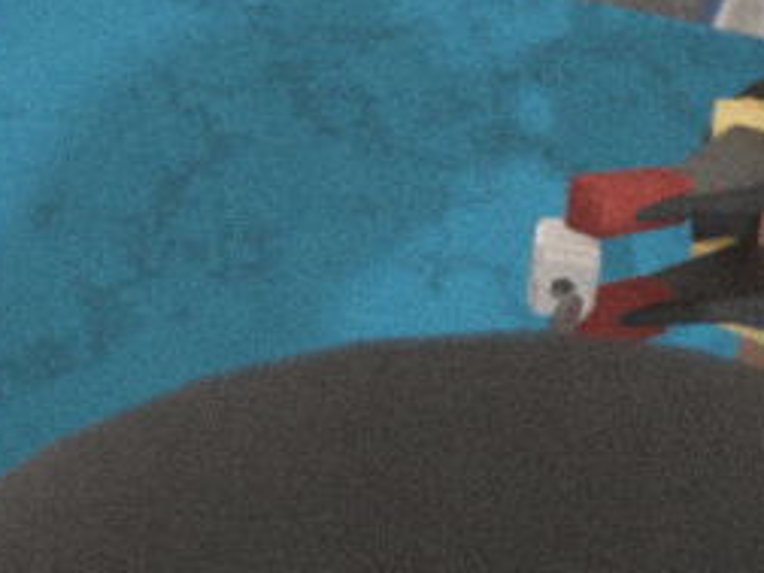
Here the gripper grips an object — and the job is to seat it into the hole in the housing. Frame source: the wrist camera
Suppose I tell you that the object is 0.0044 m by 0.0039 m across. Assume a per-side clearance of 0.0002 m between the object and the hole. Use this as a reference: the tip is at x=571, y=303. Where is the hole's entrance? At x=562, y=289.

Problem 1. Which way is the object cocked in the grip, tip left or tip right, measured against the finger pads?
Right

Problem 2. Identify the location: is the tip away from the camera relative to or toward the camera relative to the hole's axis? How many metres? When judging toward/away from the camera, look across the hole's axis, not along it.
0.0003 m away

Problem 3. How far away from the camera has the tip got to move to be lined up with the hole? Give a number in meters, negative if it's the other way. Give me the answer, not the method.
-0.0003

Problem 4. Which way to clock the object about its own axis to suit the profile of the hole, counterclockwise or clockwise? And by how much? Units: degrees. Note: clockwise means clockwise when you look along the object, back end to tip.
Hard to tell from this view: somewhere between 25° clockwise and 4° counterclockwise. A closer look or another angle would help.

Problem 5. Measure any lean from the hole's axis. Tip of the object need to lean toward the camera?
Yes

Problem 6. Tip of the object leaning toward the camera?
No

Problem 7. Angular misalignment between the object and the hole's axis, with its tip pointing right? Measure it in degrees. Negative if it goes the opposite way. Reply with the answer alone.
+5

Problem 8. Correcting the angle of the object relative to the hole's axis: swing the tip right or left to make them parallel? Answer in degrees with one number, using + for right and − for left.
-5

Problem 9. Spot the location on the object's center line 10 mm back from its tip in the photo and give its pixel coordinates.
x=565, y=318

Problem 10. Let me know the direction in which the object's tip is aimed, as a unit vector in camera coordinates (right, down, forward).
[0.12, -0.07, 0.99]

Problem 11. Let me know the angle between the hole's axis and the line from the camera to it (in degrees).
18

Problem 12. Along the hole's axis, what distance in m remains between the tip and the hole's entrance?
0.0062 m

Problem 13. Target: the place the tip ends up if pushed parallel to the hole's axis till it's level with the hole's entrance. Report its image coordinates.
x=572, y=292
